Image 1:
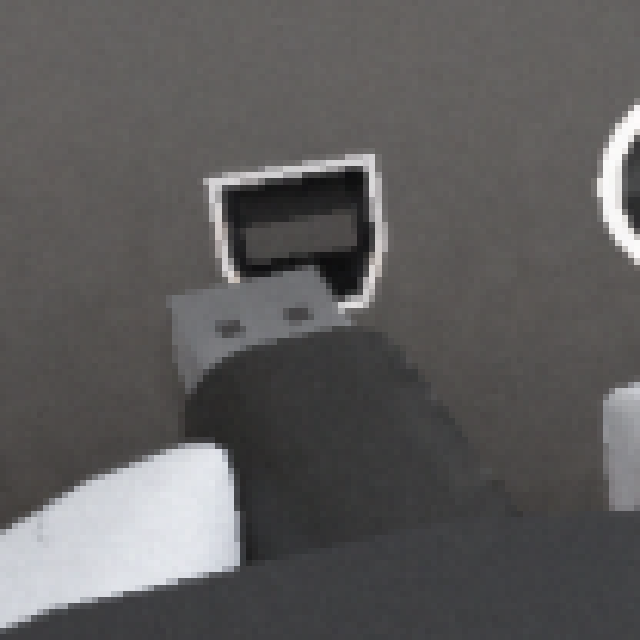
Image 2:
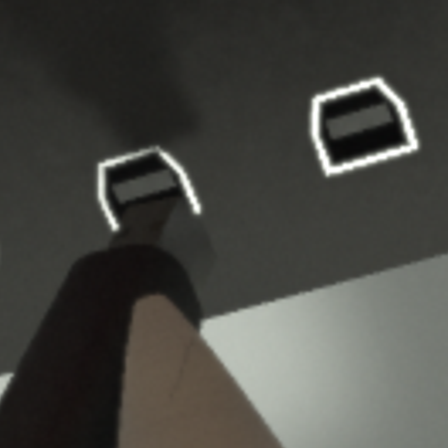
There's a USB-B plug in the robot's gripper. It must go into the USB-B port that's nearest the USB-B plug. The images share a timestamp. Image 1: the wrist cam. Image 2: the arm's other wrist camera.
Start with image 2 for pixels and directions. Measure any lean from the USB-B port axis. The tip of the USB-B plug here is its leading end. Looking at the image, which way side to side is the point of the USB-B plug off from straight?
Right

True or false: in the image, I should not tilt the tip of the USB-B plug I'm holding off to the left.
False

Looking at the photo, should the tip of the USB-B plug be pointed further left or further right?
It should be pointed further left.

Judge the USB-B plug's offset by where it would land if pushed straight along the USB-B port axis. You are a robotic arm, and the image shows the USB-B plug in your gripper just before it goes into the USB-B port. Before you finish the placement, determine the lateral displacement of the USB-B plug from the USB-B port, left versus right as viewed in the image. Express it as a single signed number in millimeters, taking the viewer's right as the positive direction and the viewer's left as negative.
+3 mm

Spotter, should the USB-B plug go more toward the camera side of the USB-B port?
No

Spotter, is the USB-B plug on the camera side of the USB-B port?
Yes

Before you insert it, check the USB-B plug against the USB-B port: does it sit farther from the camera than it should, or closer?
Closer
